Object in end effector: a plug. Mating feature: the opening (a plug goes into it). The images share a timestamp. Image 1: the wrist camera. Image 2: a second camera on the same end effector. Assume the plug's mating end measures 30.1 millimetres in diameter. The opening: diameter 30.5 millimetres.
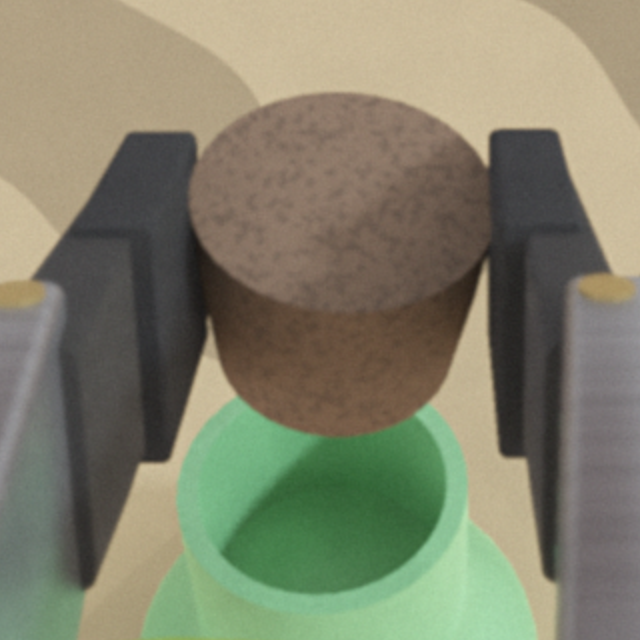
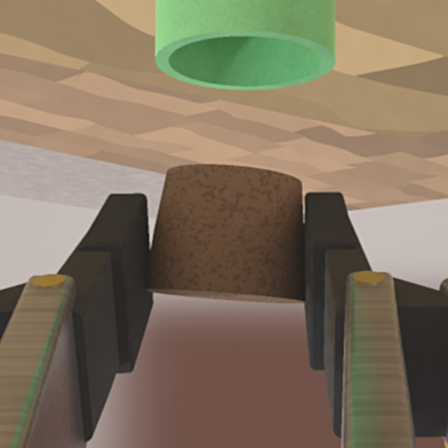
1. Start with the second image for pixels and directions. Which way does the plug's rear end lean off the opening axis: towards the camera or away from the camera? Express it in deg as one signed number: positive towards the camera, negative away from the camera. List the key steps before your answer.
If it were straight, the plug would be seen about 79° from end-on
It's seen about 80° from end-on
Its rear end leans 80 - 79 = 1° away from the camera, so its leading end points towards the camera
Final answer: -1
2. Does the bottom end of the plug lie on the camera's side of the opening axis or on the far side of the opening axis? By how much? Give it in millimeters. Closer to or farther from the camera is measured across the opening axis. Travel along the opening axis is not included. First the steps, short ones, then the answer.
The second image: leading end at (234, 178), opening at (246, 63)
The first image: leading end at (336, 340), opening at (322, 484)
Let g be the gap along the axis, d the offset away from the second image's camera, and s the offset to the right in the second image
s ≈ -2.3 mm
In the second image it looks 22.6 mm out along the axis: 0.95 g + 0.32 d = 22.6
In the first image it looks 16.0 mm out along the axis: 0.55 g + 0.82 d + 0.12 s = 16.0
Solving: g = 22.1 mm, d = 5.0 mm
Final answer: Far side, 5.0 mm
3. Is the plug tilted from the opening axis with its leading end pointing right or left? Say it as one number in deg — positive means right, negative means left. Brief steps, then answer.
Leading end at (234, 178)
20 mm back along its center line: (226, 277)
If it were straight, that would be at (234, 277)
The difference has a component of 8.3 px left
At about 5.06 px/mm, that's 8.3 / 5.06 = 1.6 mm
Its rear end leans asin(1.6 / 20) = 5° that way, so its leading end points right
Final answer: 5
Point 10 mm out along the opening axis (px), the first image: (318, 436)
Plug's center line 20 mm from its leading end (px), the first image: (343, 220)
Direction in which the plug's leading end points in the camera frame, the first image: [-0.10, 0.68, 0.72]
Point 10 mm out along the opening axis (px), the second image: (246, 112)
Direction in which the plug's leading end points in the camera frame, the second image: [0.07, -0.99, 0.11]
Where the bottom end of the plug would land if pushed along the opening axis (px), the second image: (234, 71)
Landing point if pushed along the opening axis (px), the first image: (344, 451)
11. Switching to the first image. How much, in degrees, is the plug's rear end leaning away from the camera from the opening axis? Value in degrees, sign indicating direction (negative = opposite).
0
